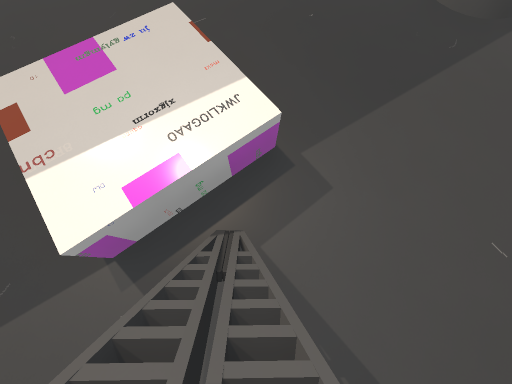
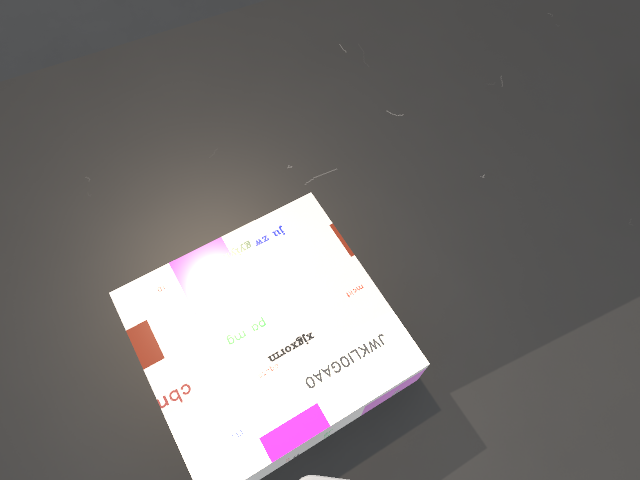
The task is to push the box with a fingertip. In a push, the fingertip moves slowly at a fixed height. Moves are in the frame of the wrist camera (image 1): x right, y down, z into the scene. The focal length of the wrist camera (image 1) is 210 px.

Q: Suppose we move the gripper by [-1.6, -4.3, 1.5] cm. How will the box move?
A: It slides, and turns counterclockwise by about 10° (seen from above).

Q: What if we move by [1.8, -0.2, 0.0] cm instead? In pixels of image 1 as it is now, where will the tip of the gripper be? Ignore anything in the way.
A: [269, 231]
